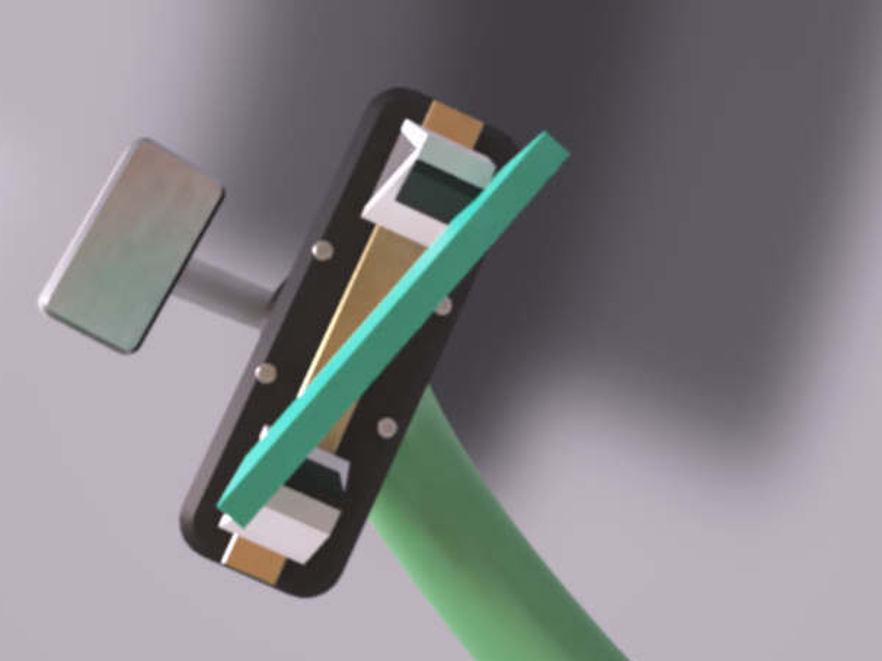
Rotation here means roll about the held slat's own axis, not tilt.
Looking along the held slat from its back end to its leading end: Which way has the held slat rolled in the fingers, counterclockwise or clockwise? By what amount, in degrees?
counterclockwise, 17 deg
